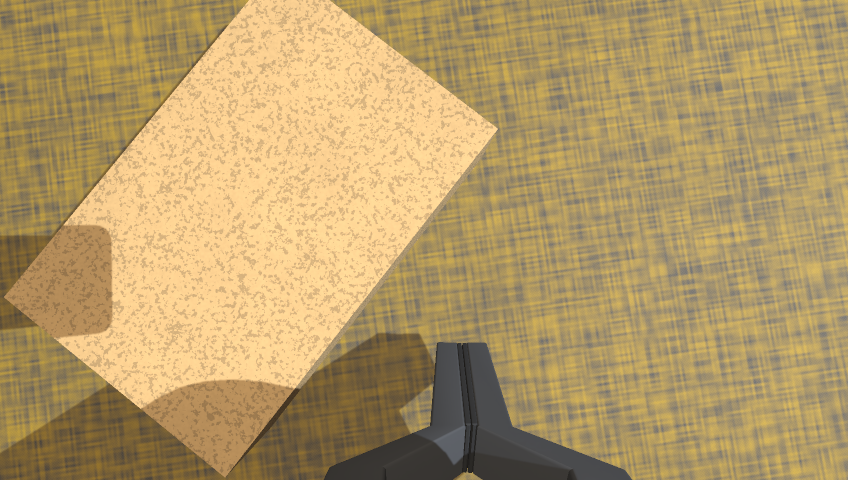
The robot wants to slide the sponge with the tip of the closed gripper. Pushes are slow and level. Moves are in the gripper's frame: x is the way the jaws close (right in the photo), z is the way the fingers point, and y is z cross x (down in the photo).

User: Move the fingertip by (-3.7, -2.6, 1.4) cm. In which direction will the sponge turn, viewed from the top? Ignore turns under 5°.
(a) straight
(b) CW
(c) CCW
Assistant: a

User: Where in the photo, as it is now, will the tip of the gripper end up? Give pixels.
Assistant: (322, 252)
